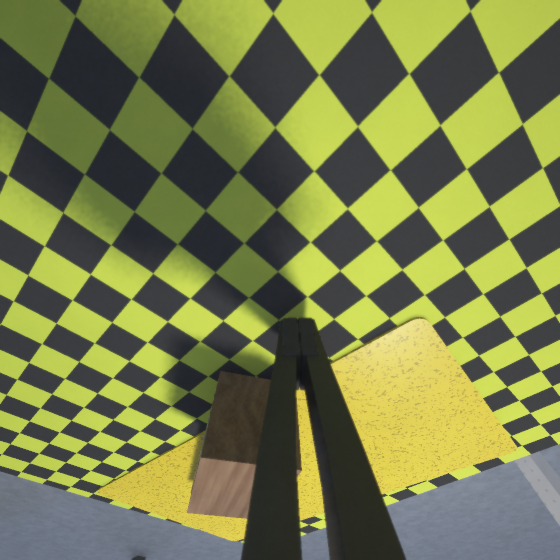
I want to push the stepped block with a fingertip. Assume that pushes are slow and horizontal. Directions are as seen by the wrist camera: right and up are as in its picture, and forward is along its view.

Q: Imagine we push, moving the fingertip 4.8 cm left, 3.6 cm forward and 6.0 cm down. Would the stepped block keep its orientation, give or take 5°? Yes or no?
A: No

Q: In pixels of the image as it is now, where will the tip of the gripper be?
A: [226, 409]
